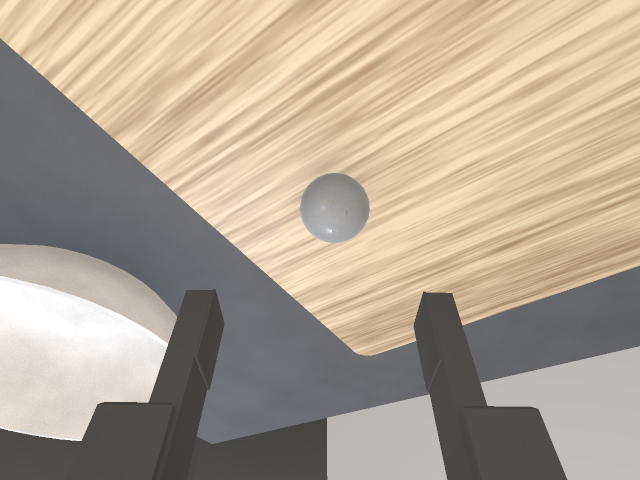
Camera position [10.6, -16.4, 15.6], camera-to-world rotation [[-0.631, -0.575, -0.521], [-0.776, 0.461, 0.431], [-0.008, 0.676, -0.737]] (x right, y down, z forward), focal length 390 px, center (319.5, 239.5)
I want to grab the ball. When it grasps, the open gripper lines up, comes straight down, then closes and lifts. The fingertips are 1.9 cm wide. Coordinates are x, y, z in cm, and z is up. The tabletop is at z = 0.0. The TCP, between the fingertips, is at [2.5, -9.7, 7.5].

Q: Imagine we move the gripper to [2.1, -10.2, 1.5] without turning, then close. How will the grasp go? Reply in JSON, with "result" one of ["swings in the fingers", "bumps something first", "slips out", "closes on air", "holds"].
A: {"result": "holds"}

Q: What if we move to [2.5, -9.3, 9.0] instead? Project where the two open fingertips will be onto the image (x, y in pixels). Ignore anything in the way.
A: [203, 348] and [415, 351]

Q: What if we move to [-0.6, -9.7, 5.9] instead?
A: [286, 312] and [449, 314]

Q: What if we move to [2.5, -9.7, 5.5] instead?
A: [232, 264] and [409, 266]

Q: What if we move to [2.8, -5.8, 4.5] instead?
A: [169, 282] and [322, 284]

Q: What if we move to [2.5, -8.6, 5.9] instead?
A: [208, 284] and [383, 286]

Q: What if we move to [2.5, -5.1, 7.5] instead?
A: [140, 353] and [311, 355]

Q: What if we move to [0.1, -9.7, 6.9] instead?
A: [273, 325] and [447, 326]
